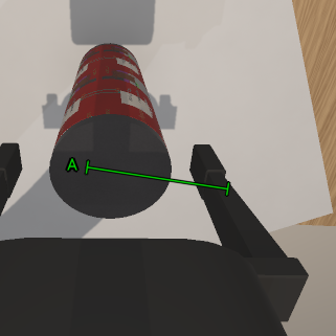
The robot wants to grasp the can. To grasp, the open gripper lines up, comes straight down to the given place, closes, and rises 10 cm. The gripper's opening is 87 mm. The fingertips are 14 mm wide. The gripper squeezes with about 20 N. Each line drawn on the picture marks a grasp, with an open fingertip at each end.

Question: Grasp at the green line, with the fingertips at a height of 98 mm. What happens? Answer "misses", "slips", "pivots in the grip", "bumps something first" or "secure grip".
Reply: bumps something first
